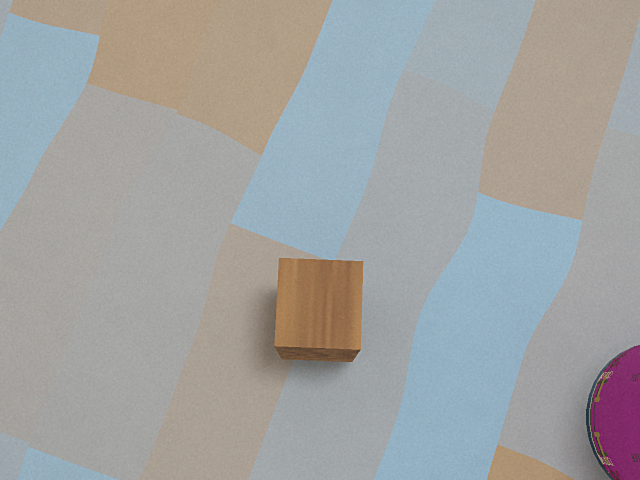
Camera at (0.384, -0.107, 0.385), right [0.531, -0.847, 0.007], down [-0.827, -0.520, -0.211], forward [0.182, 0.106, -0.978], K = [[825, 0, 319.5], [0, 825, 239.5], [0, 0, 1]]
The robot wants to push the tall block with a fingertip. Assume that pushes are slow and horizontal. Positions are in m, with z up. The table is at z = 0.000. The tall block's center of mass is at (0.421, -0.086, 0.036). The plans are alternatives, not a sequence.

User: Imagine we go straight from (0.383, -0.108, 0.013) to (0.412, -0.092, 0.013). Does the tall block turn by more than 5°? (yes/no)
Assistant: no

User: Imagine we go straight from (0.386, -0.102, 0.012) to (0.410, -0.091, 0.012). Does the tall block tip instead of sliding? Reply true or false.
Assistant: false

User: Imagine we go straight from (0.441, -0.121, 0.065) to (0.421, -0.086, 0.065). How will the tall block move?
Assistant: It starts to tip over.
